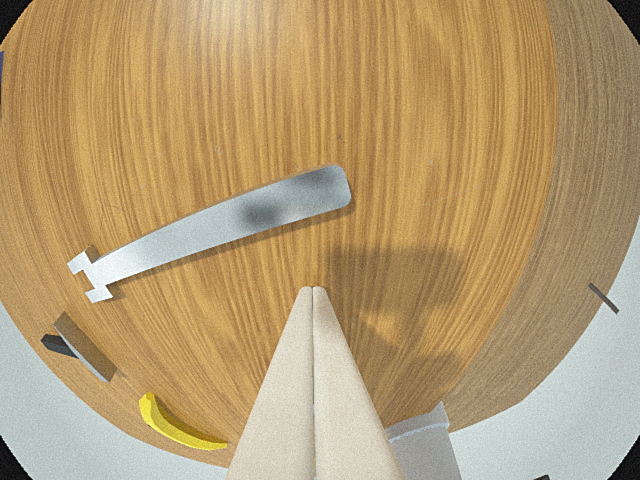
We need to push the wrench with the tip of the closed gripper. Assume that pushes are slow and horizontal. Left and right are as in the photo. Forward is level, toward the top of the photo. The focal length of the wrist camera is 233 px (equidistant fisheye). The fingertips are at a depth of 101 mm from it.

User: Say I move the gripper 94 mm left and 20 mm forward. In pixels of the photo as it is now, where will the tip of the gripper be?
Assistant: (128, 252)

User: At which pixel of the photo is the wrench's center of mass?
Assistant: (144, 251)

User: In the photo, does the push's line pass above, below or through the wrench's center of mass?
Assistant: Through it

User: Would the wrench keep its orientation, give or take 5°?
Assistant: Yes

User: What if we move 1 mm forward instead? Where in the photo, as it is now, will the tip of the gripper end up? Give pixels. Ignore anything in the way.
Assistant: (312, 289)
